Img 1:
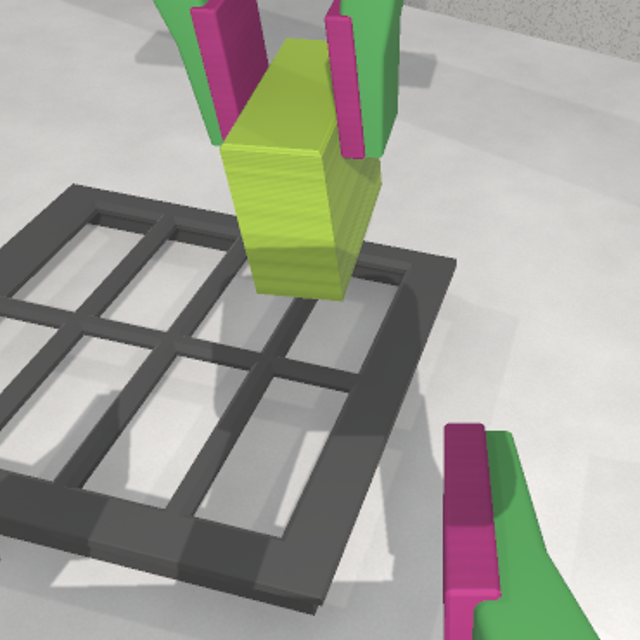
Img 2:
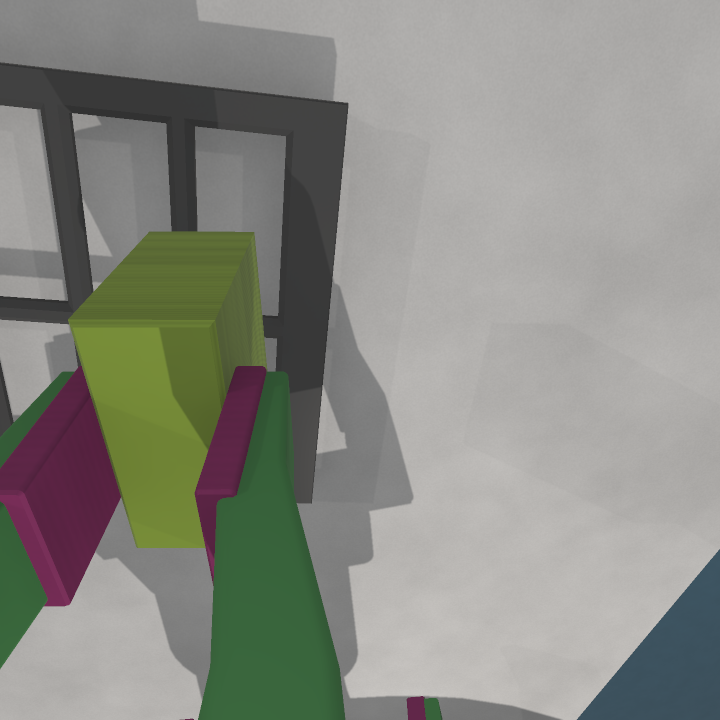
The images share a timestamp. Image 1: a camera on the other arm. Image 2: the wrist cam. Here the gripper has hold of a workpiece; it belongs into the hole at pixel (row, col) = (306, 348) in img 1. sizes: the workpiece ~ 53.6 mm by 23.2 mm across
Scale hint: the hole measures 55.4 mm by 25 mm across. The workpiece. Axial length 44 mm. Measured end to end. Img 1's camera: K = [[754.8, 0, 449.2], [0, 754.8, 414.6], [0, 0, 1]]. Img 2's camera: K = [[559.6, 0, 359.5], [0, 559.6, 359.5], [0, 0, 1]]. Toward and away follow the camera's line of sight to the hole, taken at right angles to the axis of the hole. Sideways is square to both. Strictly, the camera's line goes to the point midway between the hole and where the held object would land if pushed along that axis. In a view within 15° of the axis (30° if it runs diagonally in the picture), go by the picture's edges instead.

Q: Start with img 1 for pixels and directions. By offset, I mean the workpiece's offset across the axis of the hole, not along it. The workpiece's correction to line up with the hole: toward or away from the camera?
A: Away
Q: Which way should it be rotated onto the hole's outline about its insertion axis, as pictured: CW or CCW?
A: CW
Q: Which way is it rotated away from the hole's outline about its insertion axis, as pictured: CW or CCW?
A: CCW
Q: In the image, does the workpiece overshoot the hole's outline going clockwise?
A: No.
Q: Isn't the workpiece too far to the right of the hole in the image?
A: No
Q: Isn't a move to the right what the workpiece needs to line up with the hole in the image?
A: Yes
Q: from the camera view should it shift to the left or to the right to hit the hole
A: to the right
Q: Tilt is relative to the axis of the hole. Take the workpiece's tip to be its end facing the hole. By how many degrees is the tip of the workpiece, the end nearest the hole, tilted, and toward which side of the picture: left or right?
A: 4° to the right
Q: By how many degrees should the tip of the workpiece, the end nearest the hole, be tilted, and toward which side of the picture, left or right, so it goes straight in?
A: 4° to the left
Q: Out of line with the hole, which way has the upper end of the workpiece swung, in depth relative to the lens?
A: Toward the lens
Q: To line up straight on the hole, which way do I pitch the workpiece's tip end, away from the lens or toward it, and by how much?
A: Toward the lens, 2°
